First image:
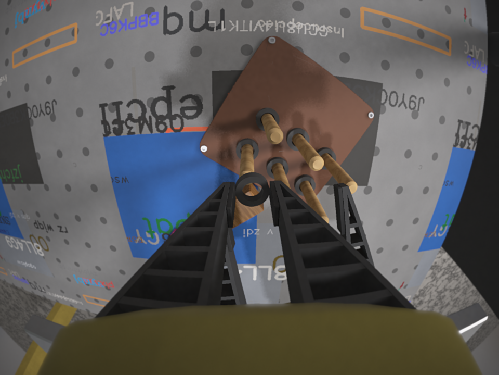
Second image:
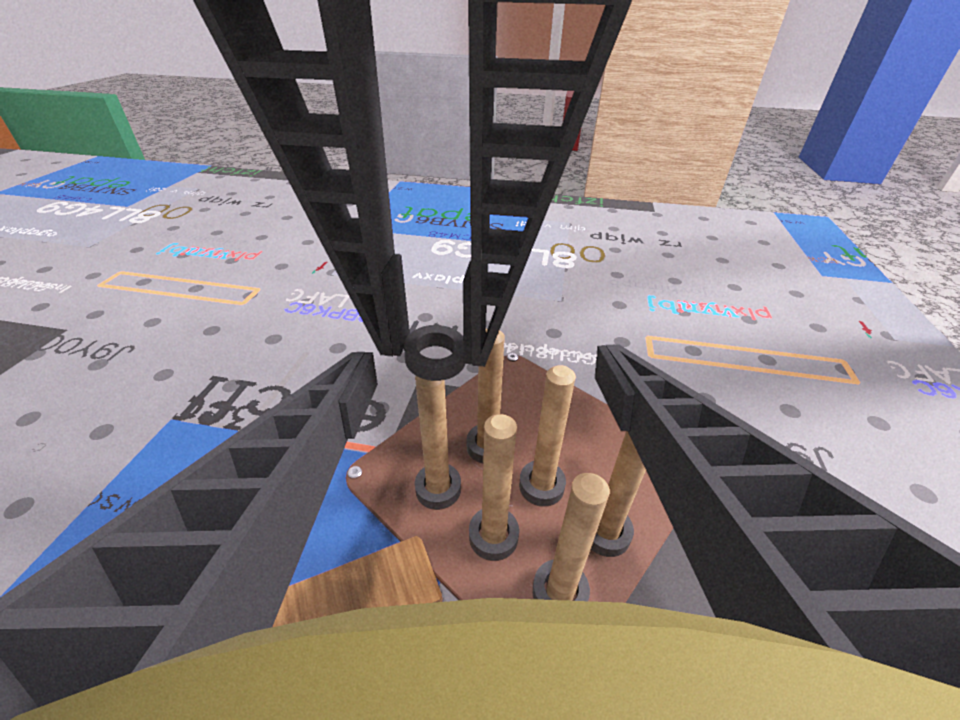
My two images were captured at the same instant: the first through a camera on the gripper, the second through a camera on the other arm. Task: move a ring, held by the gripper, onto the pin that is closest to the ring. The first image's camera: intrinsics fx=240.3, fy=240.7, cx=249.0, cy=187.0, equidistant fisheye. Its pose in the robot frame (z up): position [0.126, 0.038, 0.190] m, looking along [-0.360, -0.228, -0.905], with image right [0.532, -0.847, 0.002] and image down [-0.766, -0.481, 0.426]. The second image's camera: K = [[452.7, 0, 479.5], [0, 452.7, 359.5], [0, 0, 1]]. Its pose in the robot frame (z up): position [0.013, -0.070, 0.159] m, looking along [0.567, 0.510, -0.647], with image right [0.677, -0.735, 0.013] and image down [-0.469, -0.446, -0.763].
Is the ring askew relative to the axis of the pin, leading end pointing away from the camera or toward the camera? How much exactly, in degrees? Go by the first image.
3° toward

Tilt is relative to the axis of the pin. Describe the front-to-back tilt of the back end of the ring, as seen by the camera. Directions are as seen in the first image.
Leaning away from the camera

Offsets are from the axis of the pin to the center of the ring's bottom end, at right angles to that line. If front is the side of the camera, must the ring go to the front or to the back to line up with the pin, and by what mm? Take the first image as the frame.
To the front, 1.4 mm.

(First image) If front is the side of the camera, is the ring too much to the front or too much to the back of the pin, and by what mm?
Too much to the back, 1.4 mm.

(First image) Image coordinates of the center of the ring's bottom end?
(251, 187)

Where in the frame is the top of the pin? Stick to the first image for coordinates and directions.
(246, 179)

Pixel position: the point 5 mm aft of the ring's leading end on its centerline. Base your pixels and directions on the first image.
(252, 191)

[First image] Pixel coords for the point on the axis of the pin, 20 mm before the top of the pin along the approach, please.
(246, 195)

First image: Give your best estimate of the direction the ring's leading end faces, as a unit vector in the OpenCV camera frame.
[-0.08, -0.47, 0.88]

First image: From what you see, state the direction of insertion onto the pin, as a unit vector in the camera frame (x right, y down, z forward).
[0.00, -0.43, 0.90]

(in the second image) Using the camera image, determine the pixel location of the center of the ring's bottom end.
(435, 359)

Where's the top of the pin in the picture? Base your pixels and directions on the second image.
(429, 373)

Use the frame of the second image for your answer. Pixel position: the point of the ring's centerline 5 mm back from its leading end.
(435, 346)

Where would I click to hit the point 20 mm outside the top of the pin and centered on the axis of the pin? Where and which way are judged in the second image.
(425, 320)

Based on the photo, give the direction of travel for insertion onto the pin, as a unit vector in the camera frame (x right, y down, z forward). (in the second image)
[-0.01, 0.76, 0.65]

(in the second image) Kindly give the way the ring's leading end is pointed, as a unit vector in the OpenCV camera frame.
[-0.08, 0.71, 0.70]

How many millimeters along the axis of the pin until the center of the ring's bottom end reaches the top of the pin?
7.3 mm

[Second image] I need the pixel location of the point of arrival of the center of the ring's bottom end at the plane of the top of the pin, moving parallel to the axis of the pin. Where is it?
(436, 377)

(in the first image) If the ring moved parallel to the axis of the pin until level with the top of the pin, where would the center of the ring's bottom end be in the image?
(251, 181)
